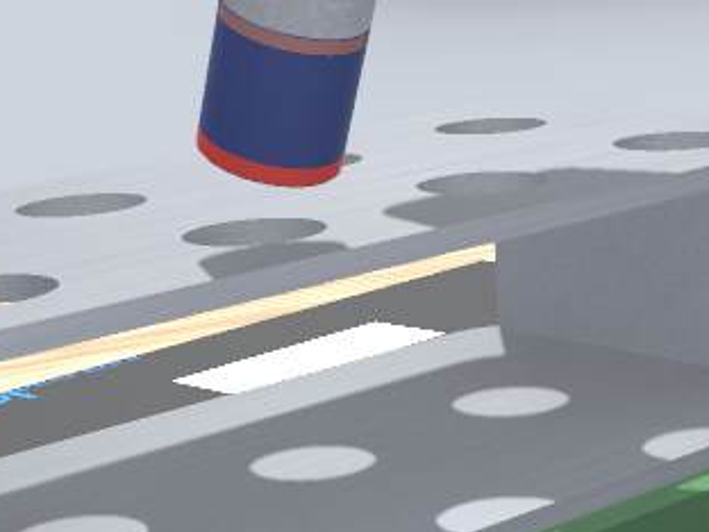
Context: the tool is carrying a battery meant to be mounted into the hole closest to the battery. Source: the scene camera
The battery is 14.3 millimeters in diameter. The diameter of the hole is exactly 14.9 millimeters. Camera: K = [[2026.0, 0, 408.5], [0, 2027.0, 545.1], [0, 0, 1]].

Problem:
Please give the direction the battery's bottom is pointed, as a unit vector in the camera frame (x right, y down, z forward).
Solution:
[-0.21, 0.81, 0.55]

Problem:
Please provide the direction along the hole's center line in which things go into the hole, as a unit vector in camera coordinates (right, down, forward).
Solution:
[0.07, 0.94, 0.33]

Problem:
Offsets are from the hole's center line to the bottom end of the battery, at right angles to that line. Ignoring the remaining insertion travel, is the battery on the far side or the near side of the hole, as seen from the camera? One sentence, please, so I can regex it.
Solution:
It is on the near side.

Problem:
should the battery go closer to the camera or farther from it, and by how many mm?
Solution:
farther from the camera, 6.7 mm

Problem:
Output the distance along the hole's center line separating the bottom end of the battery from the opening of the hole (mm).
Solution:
8.4

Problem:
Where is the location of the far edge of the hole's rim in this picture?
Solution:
(253, 219)

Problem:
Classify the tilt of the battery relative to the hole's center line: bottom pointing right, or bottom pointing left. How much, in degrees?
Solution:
14° left

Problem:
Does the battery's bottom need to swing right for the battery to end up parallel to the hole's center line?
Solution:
Yes

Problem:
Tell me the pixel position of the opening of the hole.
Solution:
(254, 231)

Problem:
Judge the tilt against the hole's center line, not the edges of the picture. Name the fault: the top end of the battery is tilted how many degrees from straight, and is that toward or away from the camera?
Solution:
16 degrees toward the camera

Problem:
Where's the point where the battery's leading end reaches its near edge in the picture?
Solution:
(266, 187)

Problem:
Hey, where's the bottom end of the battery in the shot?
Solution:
(268, 156)
